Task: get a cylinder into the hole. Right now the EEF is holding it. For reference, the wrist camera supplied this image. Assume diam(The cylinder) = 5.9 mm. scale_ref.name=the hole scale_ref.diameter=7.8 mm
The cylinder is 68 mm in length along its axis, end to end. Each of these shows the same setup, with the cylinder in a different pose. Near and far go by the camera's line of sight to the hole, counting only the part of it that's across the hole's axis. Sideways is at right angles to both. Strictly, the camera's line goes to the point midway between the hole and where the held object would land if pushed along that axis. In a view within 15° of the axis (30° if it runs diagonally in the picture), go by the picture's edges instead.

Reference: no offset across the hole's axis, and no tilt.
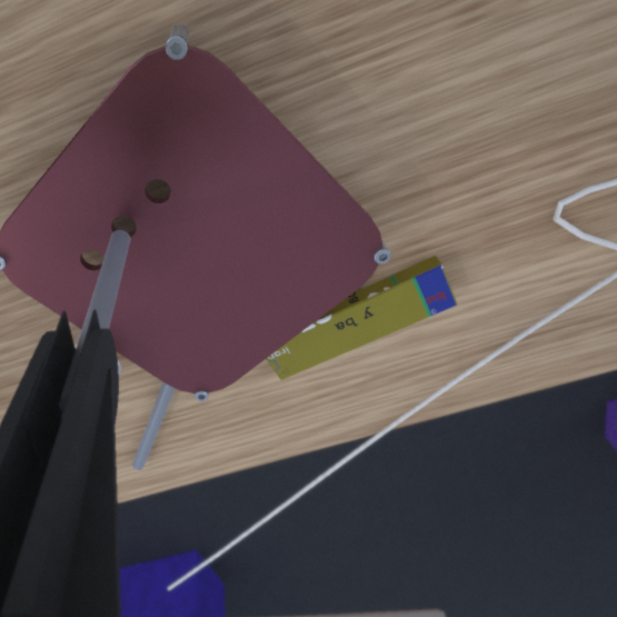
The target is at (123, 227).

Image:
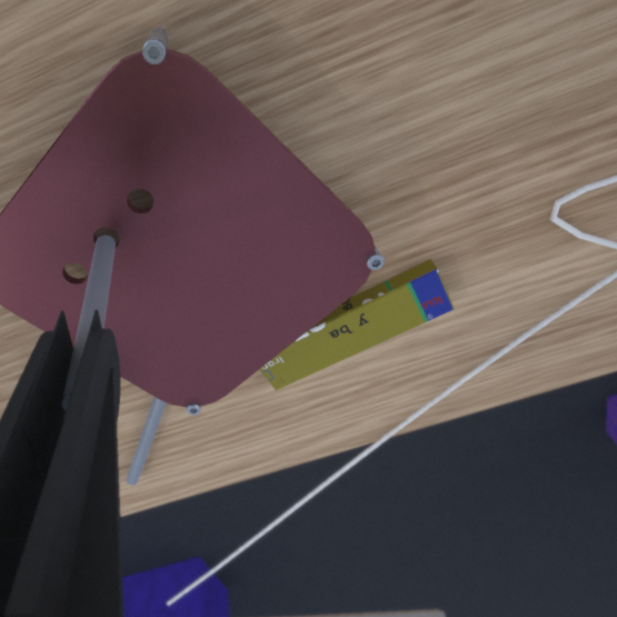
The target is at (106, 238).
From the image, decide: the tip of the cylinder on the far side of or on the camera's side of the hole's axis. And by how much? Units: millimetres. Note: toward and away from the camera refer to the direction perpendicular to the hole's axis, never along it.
1.6 mm to the far side
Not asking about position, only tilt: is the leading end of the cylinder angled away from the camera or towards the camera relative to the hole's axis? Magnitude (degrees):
3° away
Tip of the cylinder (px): (105, 244)
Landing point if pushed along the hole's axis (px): (105, 243)
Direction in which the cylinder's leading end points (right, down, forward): [-0.11, -0.55, 0.83]
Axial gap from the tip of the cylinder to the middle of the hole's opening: 0.3 mm

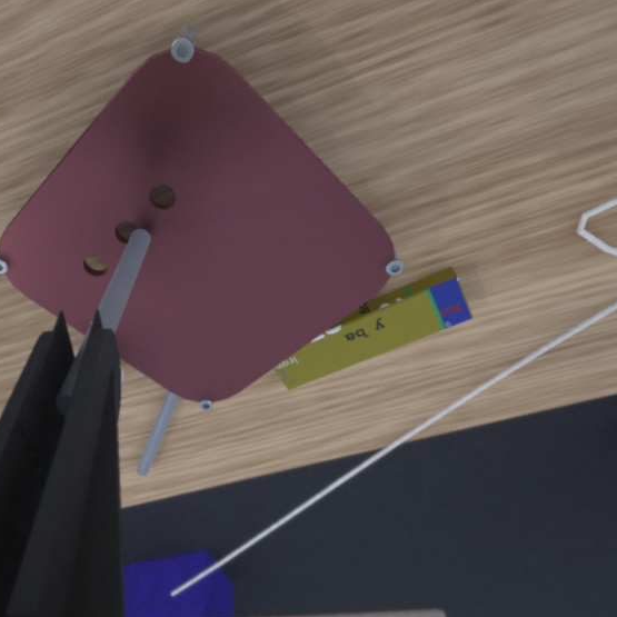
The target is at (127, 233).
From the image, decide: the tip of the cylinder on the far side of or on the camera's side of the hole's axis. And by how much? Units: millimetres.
1.6 mm to the camera's side
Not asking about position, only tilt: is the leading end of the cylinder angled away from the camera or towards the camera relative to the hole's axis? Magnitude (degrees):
2° towards
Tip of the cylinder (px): (141, 237)
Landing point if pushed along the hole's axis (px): (142, 232)
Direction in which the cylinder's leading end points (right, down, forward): [0.07, -0.59, 0.81]
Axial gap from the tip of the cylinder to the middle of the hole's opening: 3.0 mm

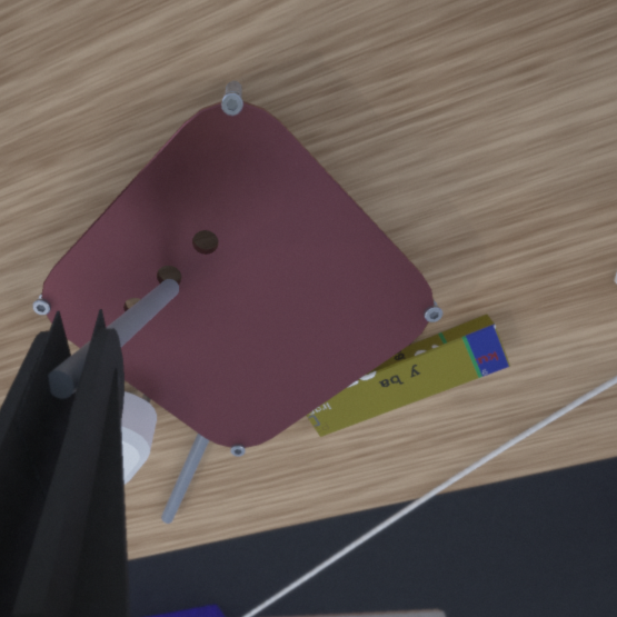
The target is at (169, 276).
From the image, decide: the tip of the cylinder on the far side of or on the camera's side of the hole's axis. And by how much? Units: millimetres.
3.3 mm to the far side
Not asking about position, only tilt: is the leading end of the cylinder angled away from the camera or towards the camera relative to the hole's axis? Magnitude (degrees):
10° away
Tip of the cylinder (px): (170, 288)
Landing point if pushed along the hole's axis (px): (170, 286)
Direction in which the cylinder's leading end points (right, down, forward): [0.21, -0.30, 0.93]
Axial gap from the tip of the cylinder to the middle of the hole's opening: 1.0 mm

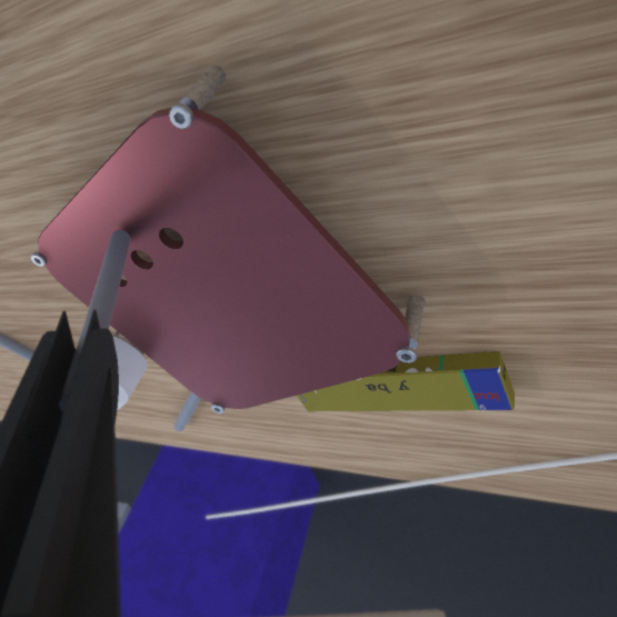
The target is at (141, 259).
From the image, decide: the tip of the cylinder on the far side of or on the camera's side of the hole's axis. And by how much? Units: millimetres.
4.3 mm to the camera's side
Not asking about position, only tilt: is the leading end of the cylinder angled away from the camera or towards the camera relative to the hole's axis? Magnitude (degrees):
23° away
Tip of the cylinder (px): (120, 238)
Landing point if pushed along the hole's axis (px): (123, 235)
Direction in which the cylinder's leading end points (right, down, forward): [-0.03, -0.58, 0.81]
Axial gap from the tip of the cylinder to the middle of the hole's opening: 1.6 mm

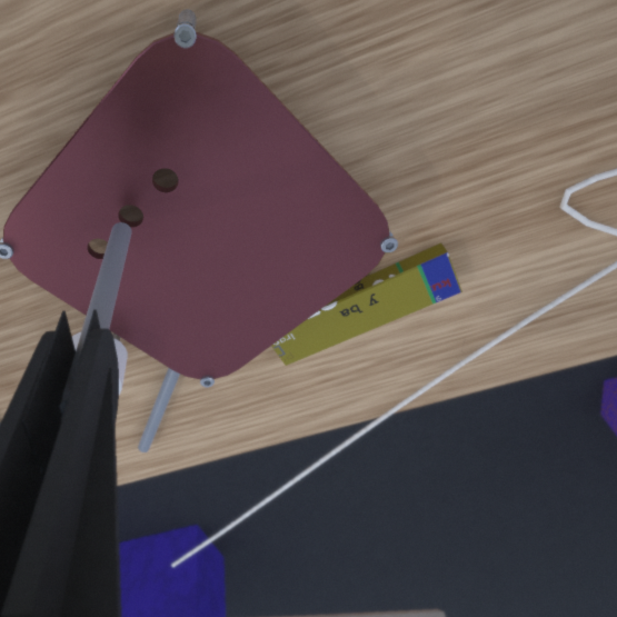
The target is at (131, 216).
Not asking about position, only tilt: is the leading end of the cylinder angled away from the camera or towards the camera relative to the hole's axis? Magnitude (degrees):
1° towards
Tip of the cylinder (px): (121, 231)
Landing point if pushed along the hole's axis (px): (125, 216)
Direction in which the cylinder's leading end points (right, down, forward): [-0.02, -0.62, 0.78]
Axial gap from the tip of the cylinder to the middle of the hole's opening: 9.1 mm
